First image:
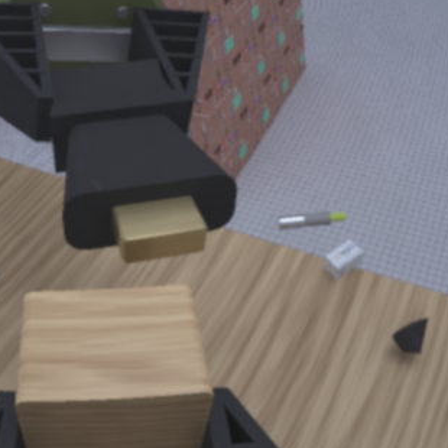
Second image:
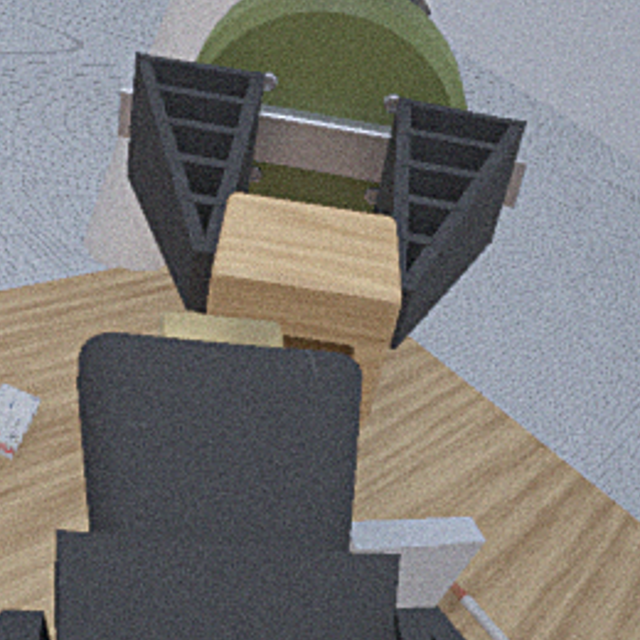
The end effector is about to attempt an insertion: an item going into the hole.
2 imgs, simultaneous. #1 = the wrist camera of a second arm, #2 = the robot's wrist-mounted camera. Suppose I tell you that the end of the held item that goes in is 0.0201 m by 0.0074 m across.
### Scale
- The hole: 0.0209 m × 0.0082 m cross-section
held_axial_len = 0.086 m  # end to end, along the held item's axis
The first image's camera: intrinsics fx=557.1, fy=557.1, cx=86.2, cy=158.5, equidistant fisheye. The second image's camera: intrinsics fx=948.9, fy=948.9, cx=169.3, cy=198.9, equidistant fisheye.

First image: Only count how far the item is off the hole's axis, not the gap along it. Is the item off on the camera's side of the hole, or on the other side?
the camera's side
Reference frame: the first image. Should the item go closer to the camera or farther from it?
Farther
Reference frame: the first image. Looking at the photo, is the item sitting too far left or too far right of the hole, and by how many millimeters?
Too far right, 16 mm
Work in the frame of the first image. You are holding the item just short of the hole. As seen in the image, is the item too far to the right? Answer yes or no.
Yes
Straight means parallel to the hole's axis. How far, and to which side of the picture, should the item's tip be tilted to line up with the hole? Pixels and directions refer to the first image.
8° to the left
